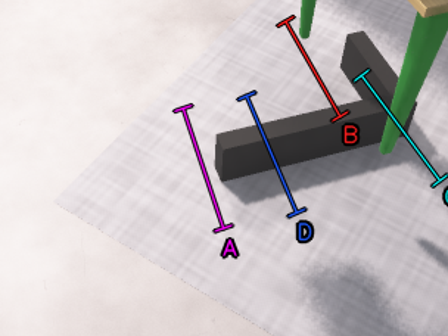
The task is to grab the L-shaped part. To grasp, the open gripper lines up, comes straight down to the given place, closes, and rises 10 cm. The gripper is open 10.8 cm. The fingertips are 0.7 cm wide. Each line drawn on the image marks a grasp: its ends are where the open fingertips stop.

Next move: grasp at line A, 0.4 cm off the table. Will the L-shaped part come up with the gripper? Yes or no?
No
